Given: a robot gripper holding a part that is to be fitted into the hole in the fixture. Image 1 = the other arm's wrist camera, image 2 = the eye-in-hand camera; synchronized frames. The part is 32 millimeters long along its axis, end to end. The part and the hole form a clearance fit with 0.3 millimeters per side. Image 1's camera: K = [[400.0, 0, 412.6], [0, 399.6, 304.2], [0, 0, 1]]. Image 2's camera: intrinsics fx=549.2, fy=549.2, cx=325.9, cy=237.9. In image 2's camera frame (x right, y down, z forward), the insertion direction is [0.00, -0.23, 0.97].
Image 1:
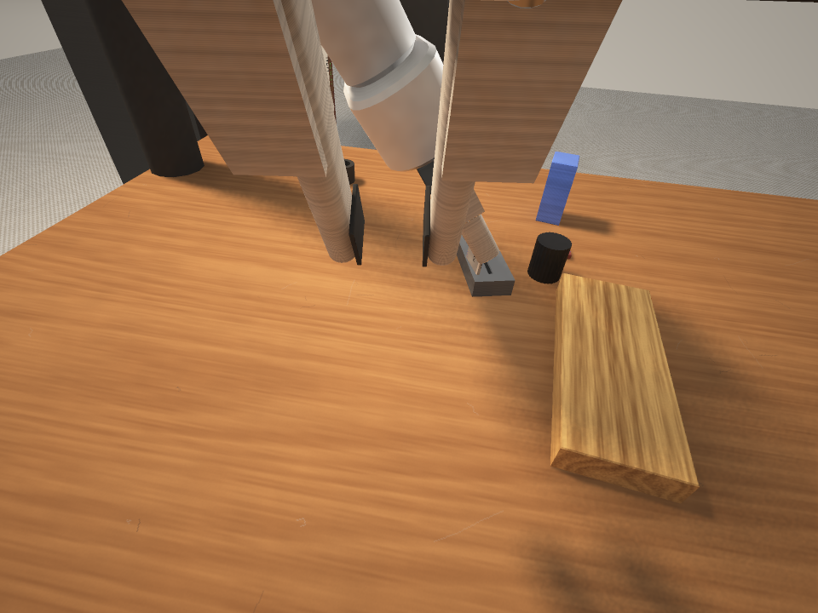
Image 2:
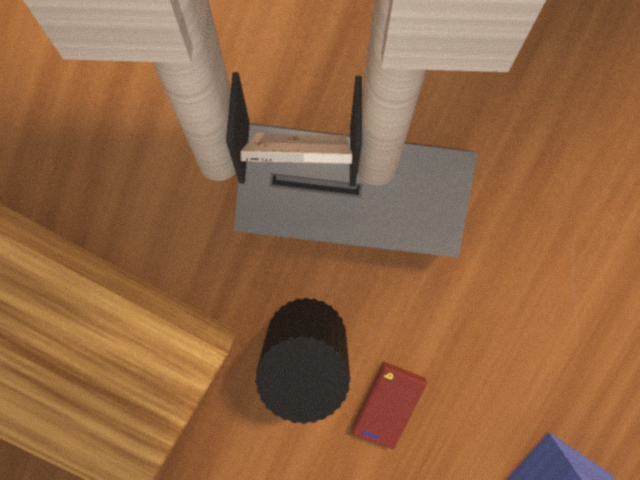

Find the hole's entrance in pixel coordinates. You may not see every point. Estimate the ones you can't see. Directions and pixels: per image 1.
(486, 263)

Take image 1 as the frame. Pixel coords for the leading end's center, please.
(472, 266)

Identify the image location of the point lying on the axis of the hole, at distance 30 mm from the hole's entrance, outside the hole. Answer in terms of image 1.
(493, 229)

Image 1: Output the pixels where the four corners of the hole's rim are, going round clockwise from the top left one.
(480, 254), (483, 254), (492, 273), (488, 273)

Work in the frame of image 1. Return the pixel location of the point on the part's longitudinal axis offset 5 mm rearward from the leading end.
(473, 260)

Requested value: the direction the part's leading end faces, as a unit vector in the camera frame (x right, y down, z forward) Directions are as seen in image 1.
[-0.13, 0.77, 0.62]

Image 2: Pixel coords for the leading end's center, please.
(300, 137)

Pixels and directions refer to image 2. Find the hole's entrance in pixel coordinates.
(315, 185)

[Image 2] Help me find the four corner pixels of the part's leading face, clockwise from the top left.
(256, 132), (345, 135), (344, 142), (256, 140)

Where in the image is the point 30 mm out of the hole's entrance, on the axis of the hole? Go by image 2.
(313, 202)

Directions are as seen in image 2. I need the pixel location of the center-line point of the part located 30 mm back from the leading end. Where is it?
(296, 156)

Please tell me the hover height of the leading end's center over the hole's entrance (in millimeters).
2.4 mm

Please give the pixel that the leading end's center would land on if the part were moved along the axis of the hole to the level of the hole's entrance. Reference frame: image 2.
(301, 137)

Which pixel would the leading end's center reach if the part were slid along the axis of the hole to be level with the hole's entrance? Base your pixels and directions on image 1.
(471, 268)

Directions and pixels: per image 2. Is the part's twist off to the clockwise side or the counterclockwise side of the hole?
counterclockwise

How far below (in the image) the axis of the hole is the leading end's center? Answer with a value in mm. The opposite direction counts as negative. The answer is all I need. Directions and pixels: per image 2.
-13.3

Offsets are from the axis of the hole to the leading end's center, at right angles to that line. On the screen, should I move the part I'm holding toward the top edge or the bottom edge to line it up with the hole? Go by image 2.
bottom

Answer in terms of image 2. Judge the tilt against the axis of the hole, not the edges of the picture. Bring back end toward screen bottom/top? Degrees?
Toward screen top, 4.9°
